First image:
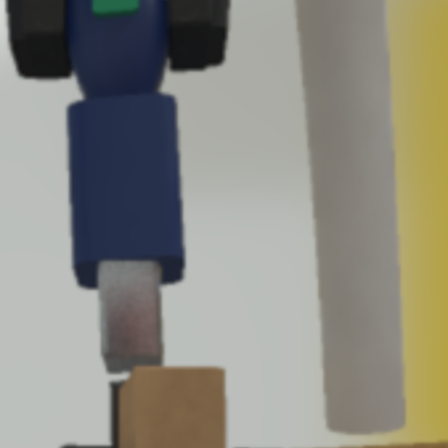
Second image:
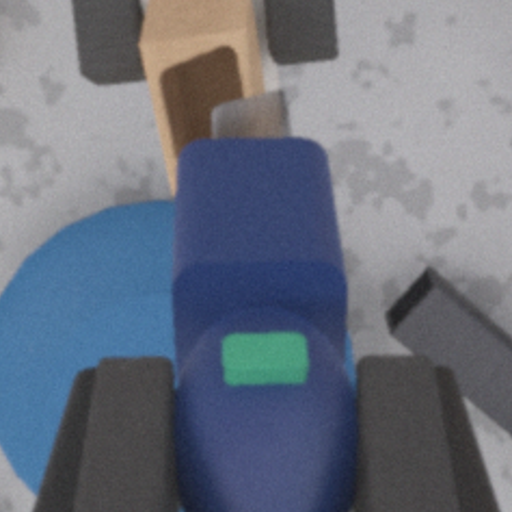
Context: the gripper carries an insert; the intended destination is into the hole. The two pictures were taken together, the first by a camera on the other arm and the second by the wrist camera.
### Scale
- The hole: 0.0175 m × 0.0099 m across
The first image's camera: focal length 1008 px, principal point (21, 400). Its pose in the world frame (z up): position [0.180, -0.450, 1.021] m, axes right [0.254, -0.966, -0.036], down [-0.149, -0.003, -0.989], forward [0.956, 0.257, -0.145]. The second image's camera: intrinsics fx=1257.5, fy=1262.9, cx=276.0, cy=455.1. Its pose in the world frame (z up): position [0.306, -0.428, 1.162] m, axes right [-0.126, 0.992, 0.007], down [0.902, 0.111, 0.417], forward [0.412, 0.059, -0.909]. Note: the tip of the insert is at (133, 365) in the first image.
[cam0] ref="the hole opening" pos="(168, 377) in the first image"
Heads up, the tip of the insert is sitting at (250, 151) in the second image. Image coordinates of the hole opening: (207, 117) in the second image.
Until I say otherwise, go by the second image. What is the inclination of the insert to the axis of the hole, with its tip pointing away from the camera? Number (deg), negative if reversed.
1
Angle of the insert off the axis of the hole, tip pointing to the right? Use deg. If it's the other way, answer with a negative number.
-2
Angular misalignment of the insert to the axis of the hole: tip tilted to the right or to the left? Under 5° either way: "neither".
neither
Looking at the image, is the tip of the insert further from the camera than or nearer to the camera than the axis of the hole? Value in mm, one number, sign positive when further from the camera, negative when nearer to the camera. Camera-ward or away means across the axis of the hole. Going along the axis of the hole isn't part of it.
2.9
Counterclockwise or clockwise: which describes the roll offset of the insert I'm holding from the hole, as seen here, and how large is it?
Clockwise, 8°.
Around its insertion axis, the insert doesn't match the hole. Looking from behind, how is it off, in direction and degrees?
Clockwise by 8°
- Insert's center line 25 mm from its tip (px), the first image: (126, 212)
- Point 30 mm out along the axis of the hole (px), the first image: (167, 190)
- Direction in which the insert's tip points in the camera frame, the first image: [0.03, 0.99, -0.13]
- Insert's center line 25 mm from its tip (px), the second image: (256, 257)
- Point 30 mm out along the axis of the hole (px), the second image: (195, 245)
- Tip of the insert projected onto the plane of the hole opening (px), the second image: (250, 142)
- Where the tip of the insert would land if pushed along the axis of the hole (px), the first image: (134, 381)
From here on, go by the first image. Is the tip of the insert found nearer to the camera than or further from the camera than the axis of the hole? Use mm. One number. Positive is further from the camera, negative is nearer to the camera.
3.4
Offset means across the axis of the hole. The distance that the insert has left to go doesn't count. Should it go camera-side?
Yes.
